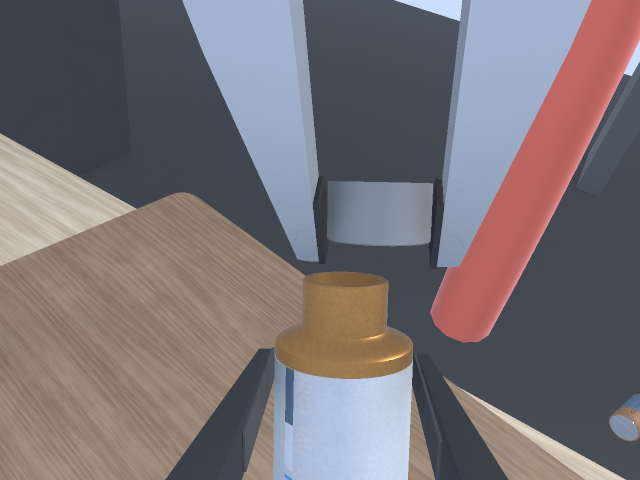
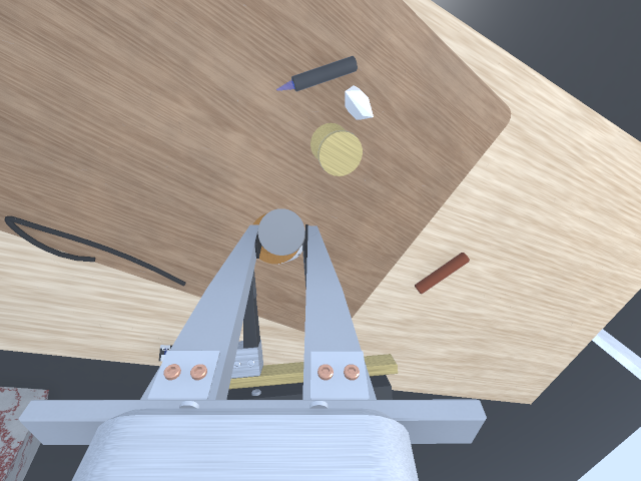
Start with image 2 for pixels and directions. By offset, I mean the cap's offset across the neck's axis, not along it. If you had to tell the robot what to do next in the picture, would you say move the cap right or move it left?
I'd say move it left.
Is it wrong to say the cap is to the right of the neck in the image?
No
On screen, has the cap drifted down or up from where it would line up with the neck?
Up
